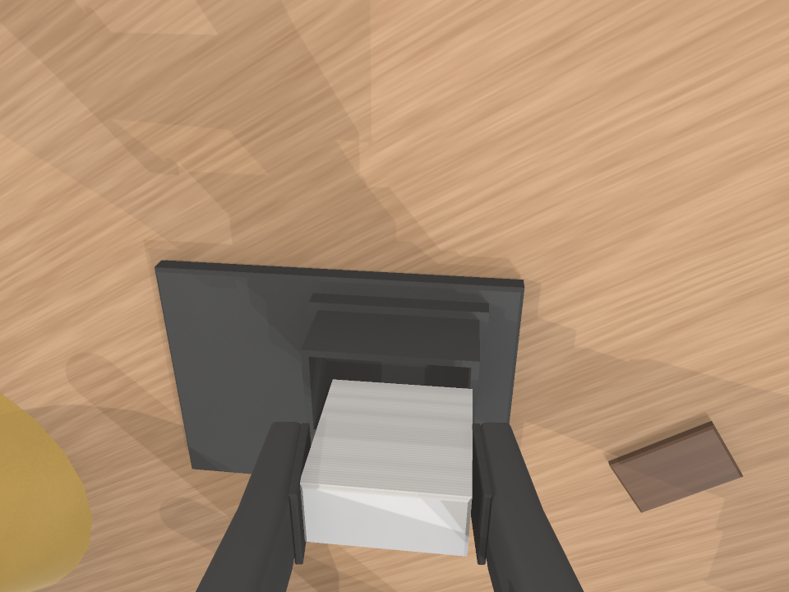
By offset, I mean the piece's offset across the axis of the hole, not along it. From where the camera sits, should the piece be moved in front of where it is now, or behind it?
behind

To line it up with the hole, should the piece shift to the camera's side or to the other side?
the other side

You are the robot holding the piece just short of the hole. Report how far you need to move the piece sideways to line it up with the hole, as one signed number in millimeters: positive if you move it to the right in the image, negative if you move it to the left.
-3 mm

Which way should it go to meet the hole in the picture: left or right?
Left
